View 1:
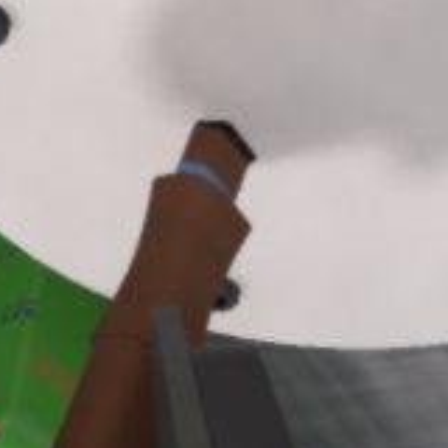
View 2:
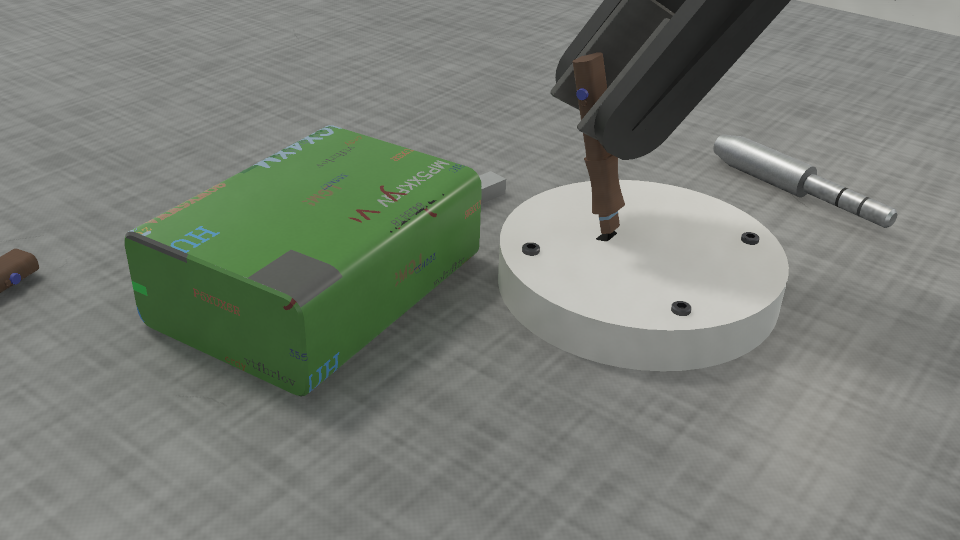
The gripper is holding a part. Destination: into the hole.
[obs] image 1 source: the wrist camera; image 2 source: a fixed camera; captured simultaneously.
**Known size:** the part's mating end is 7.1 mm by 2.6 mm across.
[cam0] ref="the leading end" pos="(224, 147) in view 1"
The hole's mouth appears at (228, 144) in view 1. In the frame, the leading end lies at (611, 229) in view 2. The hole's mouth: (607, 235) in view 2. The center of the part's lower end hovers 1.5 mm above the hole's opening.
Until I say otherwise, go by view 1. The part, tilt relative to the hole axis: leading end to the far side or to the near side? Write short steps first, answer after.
If it were straight, the part would be seen about 51° from end-on
It's seen about 60° from end-on
Its back end leans 60 - 51 = 9° to the far side, so its leading end points to the near side
Answer: Near side
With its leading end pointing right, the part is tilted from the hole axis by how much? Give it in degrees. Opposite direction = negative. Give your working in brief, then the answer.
Leading end at (224, 147)
20 mm back along its center line: (147, 350)
If it were straight, that would be at (204, 347)
The difference has a component of 57.5 px left
At about 12.66 px/mm, that's 57.5 / 12.66 = 4.5 mm
Its back end leans asin(4.5 / 20) = 13° that way, so its leading end points right
Answer: 13
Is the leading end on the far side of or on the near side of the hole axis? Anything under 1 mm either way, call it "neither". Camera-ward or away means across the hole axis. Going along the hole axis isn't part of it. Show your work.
View 1: leading end at (224, 147), hole at (228, 144)
View 2: leading end at (611, 229), hole at (607, 235)
Let g be the gap along the axis, d the offset away from view 1's camera, and s the offset to the right in view 1
s ≈ -0.3 mm
In view 1 it looks 0.3 mm out along the axis: 0.77 g + 0.63 d = 0.3
In view 2 it looks 1.8 mm out along the axis: 0.87 g - 0.27 d - 0.42 s = 1.8
Solving: g = 1.5 mm, d = -1.4 mm
Answer: Near side
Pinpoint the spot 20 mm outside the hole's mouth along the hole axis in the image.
(209, 339)
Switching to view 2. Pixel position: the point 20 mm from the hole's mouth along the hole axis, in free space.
(615, 169)
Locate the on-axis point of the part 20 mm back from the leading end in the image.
(601, 159)
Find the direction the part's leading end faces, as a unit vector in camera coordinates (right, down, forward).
[0.18, 0.90, 0.39]
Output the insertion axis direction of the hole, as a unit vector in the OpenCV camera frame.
[-0.03, 0.84, 0.54]
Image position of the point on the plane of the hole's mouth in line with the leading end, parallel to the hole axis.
(610, 234)
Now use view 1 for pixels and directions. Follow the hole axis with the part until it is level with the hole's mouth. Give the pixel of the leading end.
(225, 134)
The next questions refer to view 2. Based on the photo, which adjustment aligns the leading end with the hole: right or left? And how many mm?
0.9 mm left
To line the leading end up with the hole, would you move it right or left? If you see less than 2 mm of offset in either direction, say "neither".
neither
